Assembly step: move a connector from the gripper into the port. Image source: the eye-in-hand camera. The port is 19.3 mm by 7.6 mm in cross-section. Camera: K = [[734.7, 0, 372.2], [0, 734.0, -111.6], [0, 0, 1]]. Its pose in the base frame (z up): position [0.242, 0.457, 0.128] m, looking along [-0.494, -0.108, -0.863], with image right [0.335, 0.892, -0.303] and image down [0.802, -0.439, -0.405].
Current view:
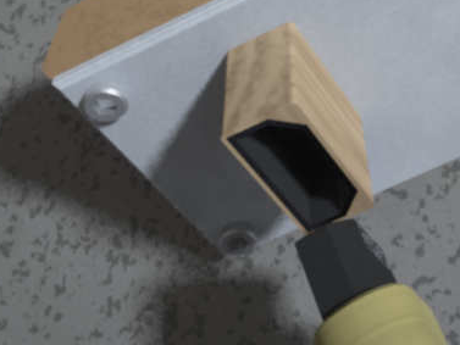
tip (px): (343,247)
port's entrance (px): (301,173)
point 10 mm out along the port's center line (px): (304,243)
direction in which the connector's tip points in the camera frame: [-0.42, -0.60, 0.68]
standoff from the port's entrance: 4.1 mm
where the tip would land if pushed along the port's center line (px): (340,220)
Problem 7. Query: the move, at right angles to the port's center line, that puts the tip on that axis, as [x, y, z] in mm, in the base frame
[-5.8, 0.0, 9.4]
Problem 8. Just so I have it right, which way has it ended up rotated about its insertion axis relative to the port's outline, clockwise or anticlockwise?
Clockwise
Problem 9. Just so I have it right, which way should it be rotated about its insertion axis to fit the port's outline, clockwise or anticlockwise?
Anticlockwise
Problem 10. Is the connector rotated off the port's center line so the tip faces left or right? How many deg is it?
17° left
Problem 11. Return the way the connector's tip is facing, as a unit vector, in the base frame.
[-0.96, -0.18, -0.22]
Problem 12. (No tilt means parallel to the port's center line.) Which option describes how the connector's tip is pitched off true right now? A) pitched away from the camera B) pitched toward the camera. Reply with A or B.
B
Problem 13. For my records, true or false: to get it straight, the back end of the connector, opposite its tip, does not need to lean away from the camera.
True
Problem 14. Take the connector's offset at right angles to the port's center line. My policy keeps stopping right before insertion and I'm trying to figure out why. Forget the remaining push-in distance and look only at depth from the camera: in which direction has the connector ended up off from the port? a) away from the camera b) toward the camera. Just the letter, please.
a
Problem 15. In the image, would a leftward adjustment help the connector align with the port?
Yes
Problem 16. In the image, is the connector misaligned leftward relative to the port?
No
